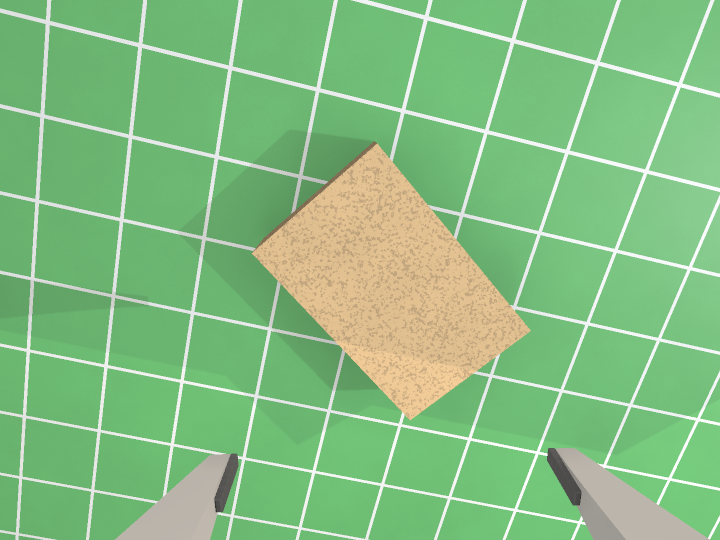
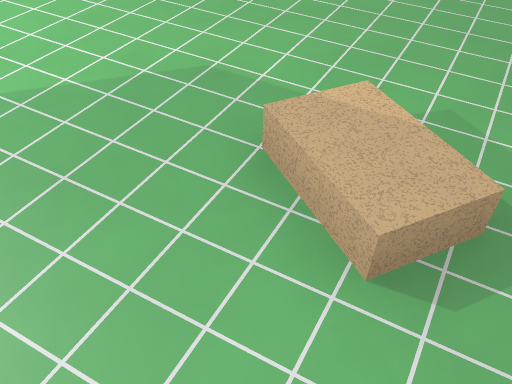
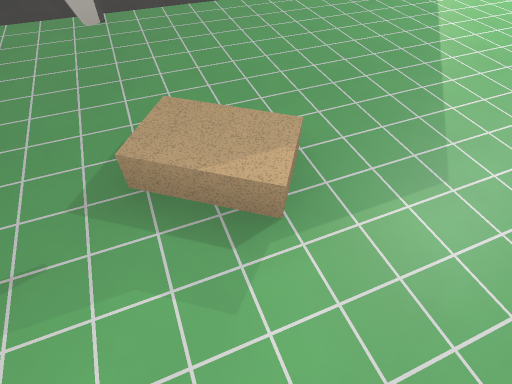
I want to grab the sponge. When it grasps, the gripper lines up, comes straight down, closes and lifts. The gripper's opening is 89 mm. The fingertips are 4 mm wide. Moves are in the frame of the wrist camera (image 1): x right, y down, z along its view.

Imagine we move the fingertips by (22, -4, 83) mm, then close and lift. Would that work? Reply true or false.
false

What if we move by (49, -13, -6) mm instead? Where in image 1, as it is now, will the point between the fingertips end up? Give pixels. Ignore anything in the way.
(573, 416)

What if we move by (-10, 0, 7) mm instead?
(358, 448)

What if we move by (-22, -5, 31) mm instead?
(323, 408)

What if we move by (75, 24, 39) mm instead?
(589, 481)
